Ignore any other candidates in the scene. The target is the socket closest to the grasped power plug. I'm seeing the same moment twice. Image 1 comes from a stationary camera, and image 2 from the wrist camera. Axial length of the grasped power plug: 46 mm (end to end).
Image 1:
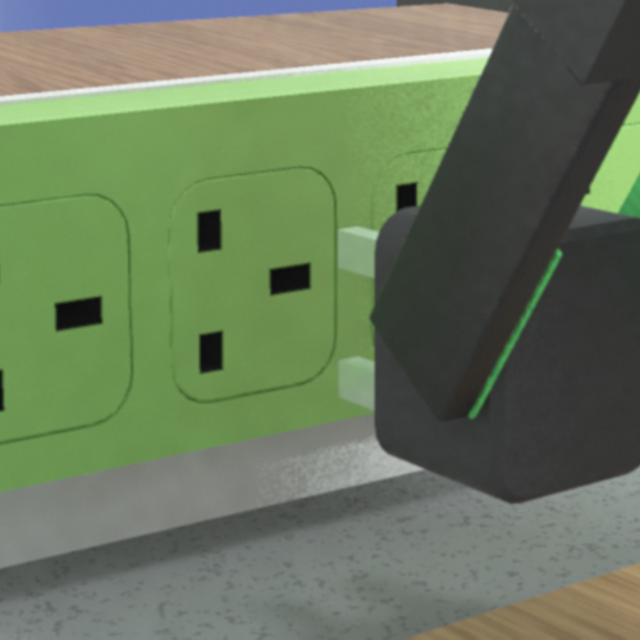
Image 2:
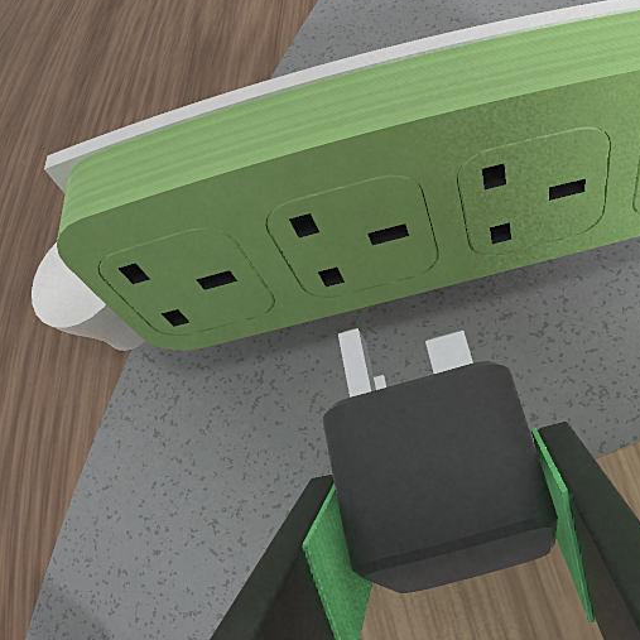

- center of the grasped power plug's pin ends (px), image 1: [391, 303]
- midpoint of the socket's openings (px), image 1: [255, 284]
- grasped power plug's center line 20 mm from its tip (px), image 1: [470, 327]
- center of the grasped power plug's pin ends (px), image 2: [409, 348]
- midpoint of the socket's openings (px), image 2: [357, 242]
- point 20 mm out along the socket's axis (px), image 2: [370, 316]
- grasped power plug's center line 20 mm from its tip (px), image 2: [432, 437]
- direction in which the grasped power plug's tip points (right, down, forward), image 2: [-0.25, -0.80, 0.55]
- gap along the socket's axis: 30.8 mm
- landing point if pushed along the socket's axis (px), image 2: [385, 230]
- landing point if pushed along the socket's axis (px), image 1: [289, 268]
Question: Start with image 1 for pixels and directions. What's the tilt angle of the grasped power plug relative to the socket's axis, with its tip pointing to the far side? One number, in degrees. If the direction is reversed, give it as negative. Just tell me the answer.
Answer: -1.4
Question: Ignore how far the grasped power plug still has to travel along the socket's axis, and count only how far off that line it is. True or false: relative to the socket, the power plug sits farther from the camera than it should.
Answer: True
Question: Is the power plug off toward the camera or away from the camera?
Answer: away from the camera
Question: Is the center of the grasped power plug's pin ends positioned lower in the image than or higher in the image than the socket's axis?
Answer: higher
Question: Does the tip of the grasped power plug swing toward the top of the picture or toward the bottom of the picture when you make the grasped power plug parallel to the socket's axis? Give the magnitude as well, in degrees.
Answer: 1.1 degrees up
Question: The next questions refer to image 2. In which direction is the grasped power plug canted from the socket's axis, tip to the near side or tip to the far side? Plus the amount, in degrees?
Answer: 0.7 degrees to the far side
